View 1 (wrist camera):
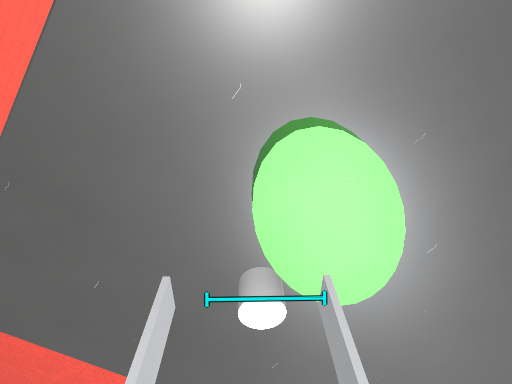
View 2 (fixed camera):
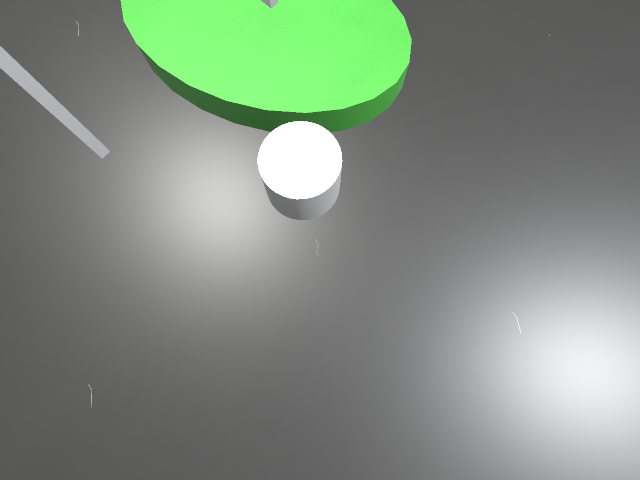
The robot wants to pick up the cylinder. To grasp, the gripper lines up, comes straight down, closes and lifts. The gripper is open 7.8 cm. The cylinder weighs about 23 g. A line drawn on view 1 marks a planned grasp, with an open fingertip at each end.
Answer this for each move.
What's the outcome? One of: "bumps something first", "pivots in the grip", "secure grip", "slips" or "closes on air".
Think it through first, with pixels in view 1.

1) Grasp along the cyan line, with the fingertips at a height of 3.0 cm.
Open fingertips: (206, 299) and (324, 298)
Way in: clear.
Between the pads: nothing. They close 0.2 cm short of it.
Answer: closes on air
